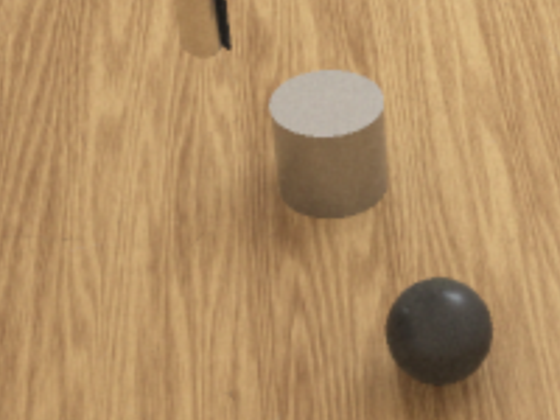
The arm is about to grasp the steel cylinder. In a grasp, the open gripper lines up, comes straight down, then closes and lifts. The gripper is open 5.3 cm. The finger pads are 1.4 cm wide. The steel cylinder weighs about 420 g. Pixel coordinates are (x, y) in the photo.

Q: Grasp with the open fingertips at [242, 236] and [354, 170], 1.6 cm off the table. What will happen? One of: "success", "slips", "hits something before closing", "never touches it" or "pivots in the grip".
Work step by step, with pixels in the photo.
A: Way in: a finger hits the steel cylinder at [341, 114].
Answer: hits something before closing
